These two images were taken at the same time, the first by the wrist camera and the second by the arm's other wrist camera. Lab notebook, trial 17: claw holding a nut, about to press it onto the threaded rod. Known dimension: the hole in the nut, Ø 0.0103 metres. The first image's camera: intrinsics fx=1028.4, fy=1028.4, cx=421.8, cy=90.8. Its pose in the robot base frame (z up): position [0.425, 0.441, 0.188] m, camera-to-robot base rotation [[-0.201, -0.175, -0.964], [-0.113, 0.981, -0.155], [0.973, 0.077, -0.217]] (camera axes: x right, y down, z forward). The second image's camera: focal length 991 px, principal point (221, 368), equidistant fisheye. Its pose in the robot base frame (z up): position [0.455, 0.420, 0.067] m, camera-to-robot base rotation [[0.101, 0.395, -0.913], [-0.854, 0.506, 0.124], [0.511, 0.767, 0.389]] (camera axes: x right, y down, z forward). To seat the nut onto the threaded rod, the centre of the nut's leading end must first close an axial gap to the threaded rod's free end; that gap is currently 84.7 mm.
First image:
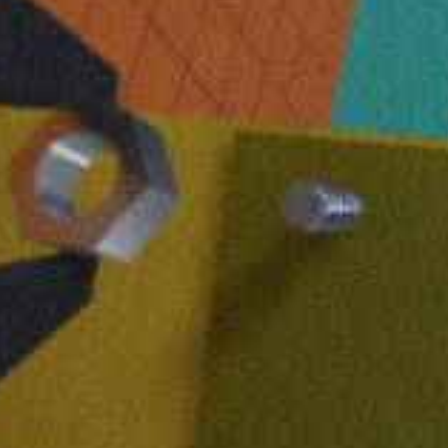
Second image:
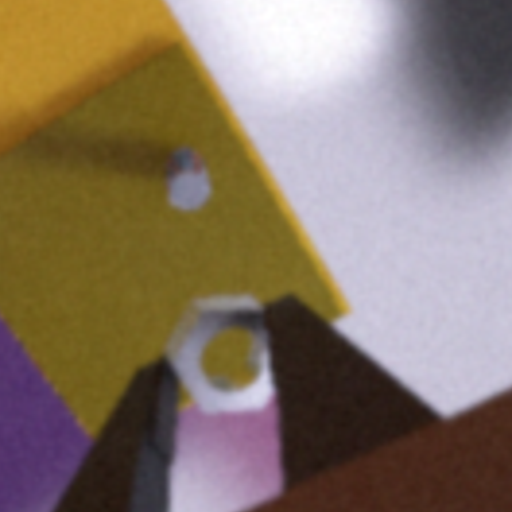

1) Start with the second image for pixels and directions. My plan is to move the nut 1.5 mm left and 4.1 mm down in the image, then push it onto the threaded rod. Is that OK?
Not yet. That move goes the wrong way. Swing the nut's tail end 8 deg left and 7 deg down in the image, pivoting on its leading end. Move the nut 1.5 mm left and 4.1 mm up in the image. Then slide it straight on.
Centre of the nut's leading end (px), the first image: (112, 192)
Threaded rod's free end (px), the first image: (302, 205)
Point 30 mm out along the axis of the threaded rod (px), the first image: (247, 199)
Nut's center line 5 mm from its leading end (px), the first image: (92, 182)
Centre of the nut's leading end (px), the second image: (221, 345)
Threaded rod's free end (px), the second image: (188, 190)
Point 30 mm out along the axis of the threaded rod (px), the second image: (194, 225)
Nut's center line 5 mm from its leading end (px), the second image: (228, 354)
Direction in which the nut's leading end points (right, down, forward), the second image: [-0.22, -0.29, 0.93]
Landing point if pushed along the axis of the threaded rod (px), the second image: (195, 206)
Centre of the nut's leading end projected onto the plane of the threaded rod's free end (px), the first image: (322, 211)
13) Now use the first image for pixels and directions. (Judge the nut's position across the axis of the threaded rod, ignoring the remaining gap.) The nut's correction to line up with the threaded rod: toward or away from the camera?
Away
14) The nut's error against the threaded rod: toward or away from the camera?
Toward
